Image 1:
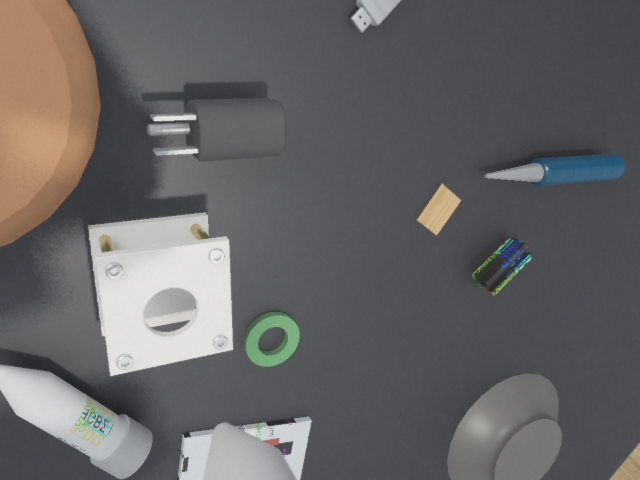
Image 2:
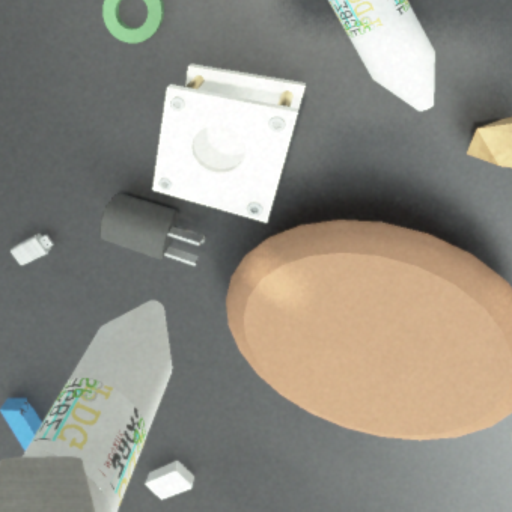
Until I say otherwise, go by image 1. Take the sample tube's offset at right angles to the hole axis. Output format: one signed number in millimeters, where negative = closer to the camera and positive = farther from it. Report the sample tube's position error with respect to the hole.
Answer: -10.6
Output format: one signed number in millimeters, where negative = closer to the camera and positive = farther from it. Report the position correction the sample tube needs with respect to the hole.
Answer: 10.6
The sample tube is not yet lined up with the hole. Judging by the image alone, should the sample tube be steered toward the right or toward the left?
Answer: Toward the right
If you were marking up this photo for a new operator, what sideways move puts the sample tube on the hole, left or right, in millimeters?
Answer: Right, 0.8 mm
